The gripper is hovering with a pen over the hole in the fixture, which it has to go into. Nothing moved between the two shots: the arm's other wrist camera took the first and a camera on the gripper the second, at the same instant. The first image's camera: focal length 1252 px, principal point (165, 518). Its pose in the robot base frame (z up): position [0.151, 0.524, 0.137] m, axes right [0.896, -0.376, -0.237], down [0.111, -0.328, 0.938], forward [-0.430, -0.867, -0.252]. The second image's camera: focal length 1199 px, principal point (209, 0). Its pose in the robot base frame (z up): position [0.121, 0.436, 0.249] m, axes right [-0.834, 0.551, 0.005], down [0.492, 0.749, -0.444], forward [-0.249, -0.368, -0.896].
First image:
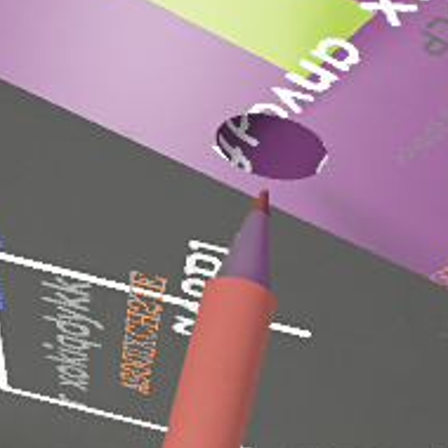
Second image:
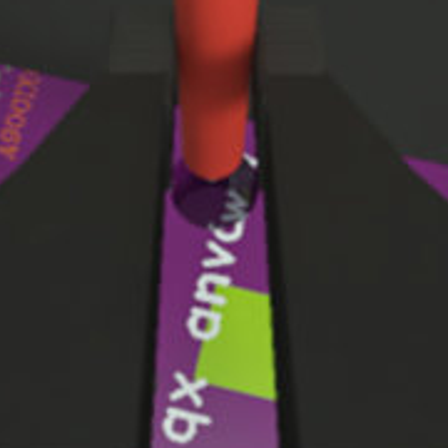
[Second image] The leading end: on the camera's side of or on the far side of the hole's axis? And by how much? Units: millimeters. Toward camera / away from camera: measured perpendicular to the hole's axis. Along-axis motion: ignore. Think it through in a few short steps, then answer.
The second image: leading end at (211, 179), hole at (214, 186)
The first image: leading end at (265, 191), hole at (271, 148)
Let g be the gap along the axis, d the offset away from the second image's camera, and s the offset to the right in the second image
s ≈ -0.4 mm
In the second image it looks 1.2 mm out along the axis: 0.3 g + 0.95 d = 1.2
In the first image it looks 5.7 mm out along the axis: 0.85 g + 0.52 d - 0.08 s = 5.7
Solving: g = 7.3 mm, d = -1.0 mm
Final answer: Camera's side, 1.0 mm
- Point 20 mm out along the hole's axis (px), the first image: (239, 274)
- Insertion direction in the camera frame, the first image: [0.24, -0.94, 0.25]
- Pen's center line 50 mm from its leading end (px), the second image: (214, 67)
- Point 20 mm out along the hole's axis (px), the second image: (215, 149)
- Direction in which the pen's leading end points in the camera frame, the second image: [0.00, 0.44, 0.90]
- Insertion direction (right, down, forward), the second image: [0.00, 0.44, 0.90]
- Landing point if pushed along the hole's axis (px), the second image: (211, 192)
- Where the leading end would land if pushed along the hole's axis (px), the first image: (276, 145)
